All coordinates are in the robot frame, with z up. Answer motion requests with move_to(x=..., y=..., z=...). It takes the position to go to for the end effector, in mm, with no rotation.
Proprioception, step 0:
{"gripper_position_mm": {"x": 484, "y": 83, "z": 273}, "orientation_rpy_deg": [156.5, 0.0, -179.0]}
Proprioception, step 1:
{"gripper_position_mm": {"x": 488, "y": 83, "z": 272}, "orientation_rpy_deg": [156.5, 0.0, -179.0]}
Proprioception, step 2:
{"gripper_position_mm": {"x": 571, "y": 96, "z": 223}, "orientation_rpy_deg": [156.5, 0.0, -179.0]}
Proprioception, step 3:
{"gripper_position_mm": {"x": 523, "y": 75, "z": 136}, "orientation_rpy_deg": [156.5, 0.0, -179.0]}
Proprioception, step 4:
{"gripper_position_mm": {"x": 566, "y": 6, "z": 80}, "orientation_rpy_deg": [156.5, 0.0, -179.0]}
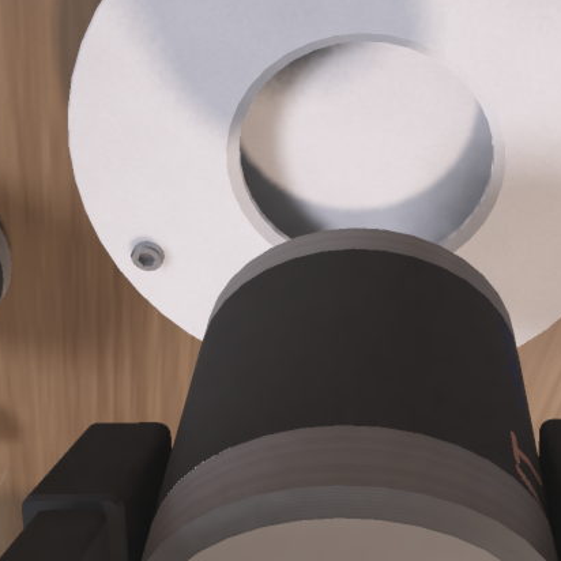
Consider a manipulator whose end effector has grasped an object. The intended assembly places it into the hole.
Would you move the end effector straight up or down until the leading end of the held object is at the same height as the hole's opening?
move_to(x=566, y=6, z=39)

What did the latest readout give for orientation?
[156.5, 0.0, -179.0]
